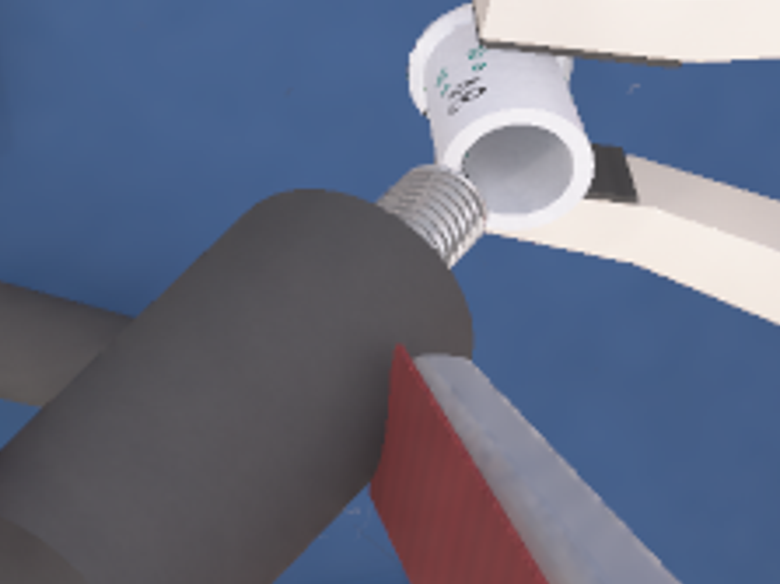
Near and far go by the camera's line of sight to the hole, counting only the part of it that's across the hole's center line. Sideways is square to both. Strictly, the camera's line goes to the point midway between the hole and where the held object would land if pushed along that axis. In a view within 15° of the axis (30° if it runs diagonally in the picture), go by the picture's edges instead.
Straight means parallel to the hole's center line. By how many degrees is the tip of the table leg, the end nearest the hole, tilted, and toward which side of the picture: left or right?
28.2° to the right
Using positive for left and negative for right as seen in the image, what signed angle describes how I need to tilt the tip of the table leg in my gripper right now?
28.2°
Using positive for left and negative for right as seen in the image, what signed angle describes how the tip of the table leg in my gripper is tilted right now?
-28.2°
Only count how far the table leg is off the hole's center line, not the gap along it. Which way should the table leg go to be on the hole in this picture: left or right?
right
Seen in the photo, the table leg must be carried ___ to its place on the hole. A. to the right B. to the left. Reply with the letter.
A
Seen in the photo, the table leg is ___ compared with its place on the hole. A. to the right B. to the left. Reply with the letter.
B
